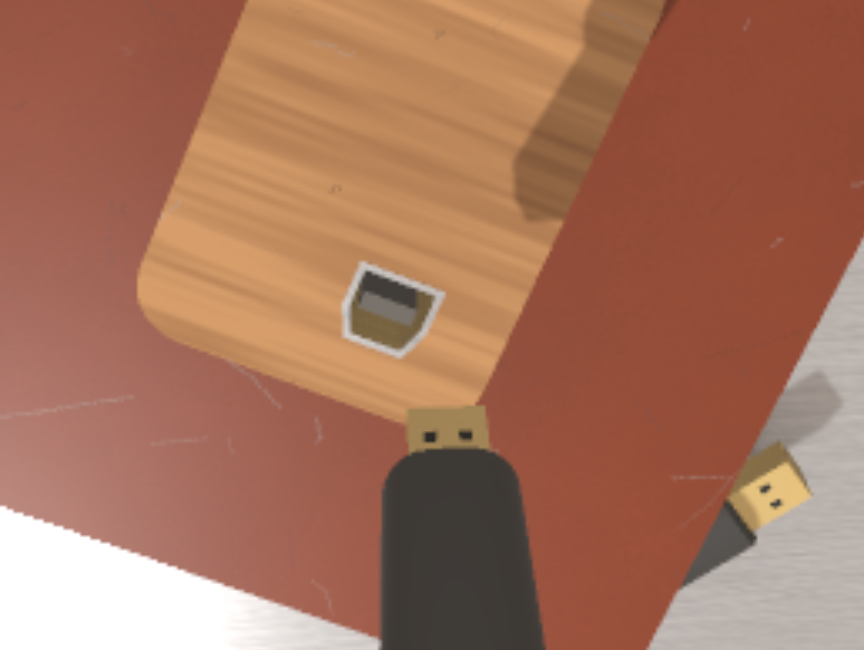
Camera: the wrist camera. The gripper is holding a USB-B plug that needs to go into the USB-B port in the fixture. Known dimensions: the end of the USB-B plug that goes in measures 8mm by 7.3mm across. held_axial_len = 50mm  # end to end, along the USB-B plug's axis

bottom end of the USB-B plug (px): (446, 438)
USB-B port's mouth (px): (387, 312)
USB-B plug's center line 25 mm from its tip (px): (457, 598)
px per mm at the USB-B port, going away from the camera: 8.0
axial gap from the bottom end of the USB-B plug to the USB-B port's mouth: 15 mm
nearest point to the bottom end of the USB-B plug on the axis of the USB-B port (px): (384, 389)
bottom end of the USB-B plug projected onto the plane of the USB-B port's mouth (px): (444, 357)
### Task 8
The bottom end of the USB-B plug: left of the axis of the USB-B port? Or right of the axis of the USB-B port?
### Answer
right
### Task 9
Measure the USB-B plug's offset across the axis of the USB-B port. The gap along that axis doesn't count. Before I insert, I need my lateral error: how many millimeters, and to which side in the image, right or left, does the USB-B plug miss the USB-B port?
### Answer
6 mm, right
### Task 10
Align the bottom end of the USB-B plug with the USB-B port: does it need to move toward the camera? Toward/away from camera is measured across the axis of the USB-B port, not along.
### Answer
yes
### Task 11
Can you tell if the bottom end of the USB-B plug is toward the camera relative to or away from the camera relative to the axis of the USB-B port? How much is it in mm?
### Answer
away, 6 mm
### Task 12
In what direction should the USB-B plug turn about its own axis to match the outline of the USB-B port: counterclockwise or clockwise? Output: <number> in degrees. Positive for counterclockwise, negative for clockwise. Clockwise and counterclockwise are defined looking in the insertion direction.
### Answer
-24
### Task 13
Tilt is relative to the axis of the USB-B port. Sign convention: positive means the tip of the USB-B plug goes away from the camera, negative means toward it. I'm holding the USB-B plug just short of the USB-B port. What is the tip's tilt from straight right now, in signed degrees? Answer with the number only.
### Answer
3
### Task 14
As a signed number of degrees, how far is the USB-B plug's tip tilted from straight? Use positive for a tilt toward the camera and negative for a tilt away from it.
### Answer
-3°
